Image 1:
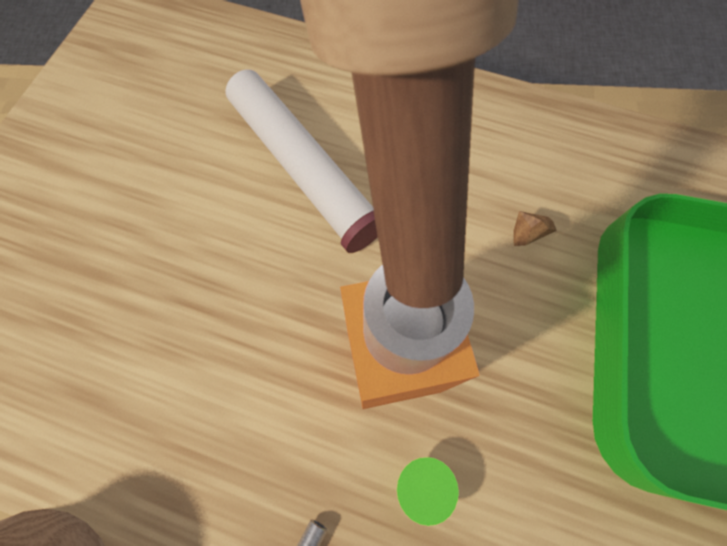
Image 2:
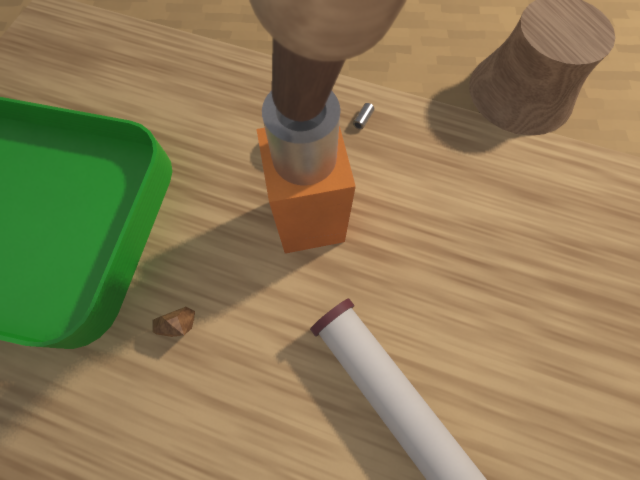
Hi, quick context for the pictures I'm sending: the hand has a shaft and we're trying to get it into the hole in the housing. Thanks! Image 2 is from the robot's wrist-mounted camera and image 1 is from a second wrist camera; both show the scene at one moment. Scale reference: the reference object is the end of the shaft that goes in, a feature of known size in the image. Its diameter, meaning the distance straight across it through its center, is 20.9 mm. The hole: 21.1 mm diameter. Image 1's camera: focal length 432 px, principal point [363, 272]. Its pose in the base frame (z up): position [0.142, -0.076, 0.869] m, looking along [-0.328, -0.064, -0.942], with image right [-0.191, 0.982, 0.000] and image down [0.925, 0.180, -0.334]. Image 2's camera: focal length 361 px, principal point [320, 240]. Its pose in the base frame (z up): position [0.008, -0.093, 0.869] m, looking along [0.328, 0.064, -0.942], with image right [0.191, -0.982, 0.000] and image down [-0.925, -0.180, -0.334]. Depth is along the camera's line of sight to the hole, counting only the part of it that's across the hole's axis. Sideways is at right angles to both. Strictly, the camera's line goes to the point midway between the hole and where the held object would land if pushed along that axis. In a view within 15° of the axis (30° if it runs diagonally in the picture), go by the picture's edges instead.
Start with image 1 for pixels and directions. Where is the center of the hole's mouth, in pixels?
[418, 304]
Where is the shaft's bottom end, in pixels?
[423, 276]
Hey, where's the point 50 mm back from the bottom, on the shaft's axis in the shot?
[413, 99]
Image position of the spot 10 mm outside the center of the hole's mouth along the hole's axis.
[423, 294]
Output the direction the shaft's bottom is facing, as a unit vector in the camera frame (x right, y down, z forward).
[0.14, 0.65, 0.75]
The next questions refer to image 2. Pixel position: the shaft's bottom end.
[299, 93]
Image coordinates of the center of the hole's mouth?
[301, 110]
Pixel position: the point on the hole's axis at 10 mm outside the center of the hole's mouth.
[299, 92]
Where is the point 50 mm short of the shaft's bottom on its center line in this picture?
[317, 15]
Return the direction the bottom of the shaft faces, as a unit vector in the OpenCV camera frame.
[-0.14, -0.03, 0.99]
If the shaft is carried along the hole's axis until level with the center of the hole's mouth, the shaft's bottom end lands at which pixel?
[301, 117]
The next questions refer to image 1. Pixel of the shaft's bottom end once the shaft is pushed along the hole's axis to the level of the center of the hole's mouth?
[417, 292]
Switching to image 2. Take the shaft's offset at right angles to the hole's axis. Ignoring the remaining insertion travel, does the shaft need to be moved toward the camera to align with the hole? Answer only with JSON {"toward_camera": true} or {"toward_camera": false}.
{"toward_camera": false}
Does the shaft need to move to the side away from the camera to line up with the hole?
Yes
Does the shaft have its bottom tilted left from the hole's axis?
Yes
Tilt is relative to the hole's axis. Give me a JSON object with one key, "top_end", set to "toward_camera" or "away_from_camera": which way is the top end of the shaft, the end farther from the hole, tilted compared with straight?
{"top_end": "toward_camera"}
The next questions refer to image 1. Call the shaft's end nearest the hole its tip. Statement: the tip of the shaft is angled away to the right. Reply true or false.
true
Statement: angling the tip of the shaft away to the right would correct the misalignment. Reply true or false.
false
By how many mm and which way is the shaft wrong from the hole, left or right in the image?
2 mm left
